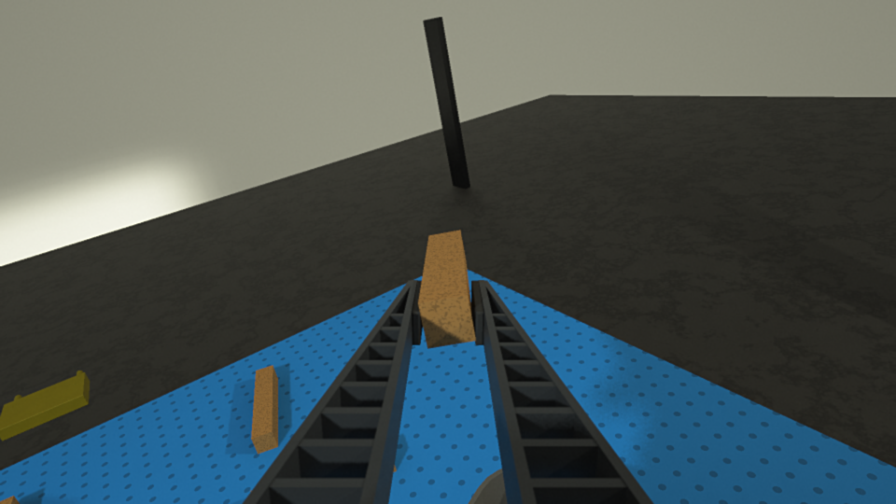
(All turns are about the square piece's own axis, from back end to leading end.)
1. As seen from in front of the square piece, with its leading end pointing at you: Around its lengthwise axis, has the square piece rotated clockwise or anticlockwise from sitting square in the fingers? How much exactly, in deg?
Clockwise, 10°
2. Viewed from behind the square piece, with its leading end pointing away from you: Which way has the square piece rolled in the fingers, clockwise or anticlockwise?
Anticlockwise
